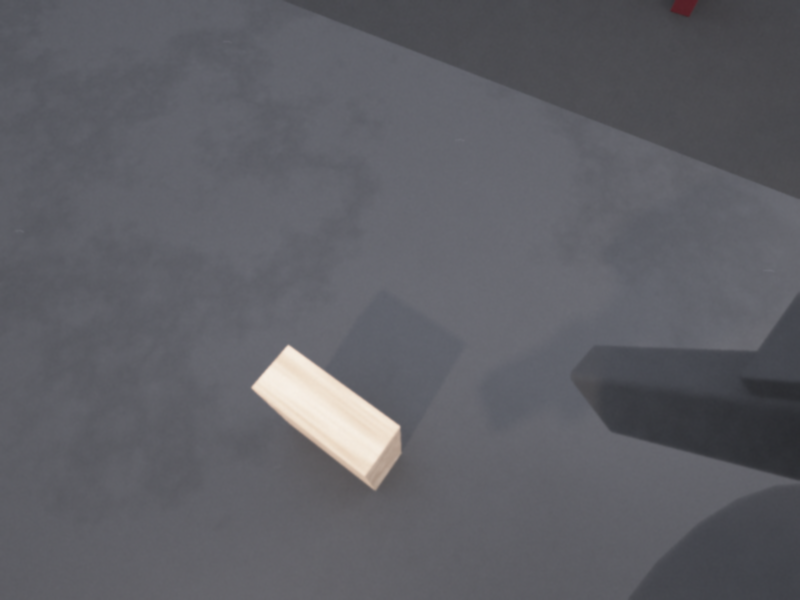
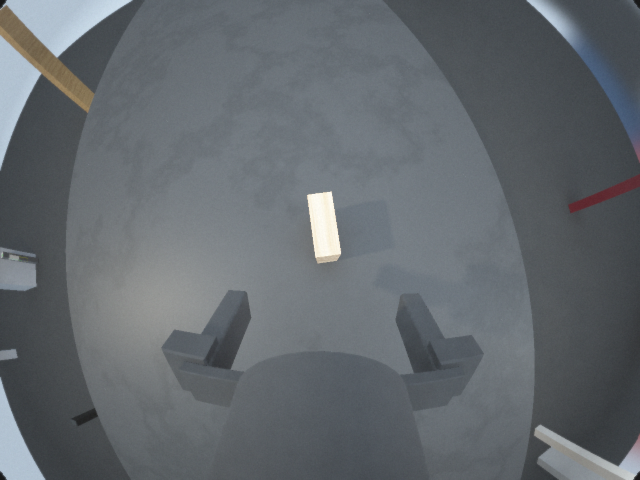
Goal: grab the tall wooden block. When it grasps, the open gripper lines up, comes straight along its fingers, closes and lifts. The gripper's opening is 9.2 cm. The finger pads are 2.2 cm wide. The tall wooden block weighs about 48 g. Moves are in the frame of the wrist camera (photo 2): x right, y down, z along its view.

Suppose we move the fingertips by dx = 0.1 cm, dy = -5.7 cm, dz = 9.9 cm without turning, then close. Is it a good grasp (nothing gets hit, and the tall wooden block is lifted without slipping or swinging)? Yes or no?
Yes
